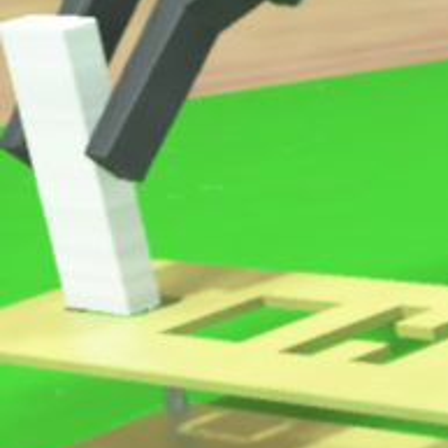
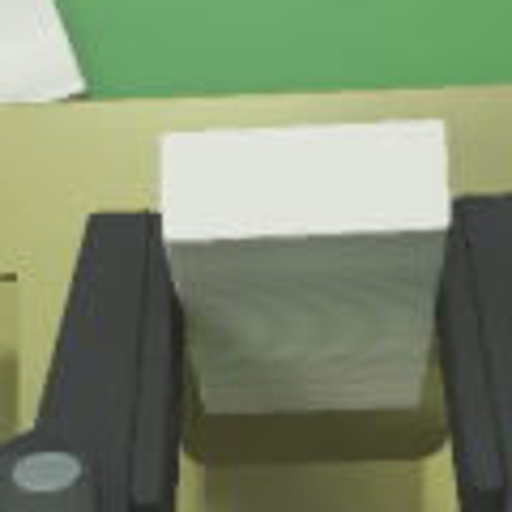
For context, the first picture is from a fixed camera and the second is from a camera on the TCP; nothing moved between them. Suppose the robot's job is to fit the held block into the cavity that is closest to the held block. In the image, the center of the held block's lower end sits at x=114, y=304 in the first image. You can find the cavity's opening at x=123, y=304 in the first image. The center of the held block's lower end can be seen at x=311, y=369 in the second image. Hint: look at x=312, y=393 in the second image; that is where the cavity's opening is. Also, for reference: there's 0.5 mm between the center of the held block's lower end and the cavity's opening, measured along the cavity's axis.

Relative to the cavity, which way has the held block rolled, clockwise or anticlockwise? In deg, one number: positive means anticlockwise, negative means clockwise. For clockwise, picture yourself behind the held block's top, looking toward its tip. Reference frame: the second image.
0
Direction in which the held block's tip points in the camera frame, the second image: [0.07, 0.20, 0.98]
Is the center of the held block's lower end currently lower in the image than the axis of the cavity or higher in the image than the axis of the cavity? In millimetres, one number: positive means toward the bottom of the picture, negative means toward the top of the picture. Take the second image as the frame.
-2
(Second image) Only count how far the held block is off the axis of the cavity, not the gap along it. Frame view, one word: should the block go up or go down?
down
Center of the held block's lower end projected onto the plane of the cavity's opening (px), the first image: x=114, y=307
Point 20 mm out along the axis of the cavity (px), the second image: x=317, y=341
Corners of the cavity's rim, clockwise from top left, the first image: x=57, y=309, x=113, y=290, x=191, y=298, x=134, y=318
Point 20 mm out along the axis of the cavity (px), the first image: x=99, y=204
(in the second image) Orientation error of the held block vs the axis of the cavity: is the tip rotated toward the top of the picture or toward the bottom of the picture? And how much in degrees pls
0°
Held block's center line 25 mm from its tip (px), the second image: x=308, y=297
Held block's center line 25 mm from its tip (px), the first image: x=84, y=180
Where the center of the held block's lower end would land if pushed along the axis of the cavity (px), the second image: x=311, y=370
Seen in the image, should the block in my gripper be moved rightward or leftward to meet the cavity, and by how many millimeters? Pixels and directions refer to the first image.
Rightward, 2 mm
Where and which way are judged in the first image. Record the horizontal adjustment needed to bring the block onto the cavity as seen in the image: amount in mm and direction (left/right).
2 mm right
